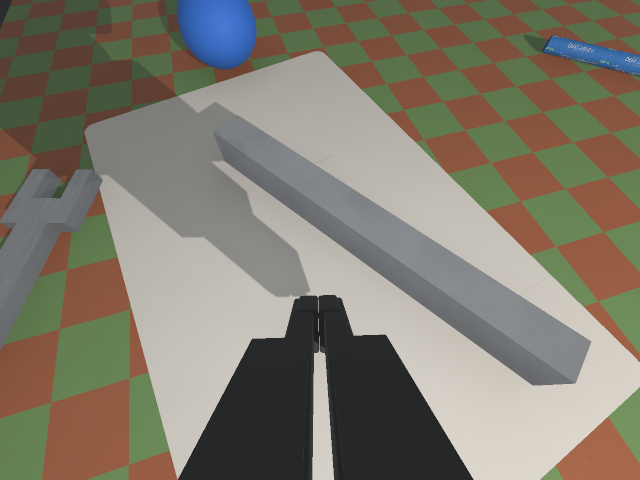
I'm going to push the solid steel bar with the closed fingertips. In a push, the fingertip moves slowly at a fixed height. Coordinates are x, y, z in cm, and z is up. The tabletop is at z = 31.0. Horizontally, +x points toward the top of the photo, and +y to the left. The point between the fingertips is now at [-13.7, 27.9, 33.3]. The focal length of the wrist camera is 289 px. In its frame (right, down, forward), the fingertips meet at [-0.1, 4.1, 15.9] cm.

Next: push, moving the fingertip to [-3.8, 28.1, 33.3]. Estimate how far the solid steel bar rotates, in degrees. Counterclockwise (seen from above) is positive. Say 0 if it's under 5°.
-14

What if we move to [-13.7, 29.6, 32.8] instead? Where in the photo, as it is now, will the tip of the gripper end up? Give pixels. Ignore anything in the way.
[288, 316]
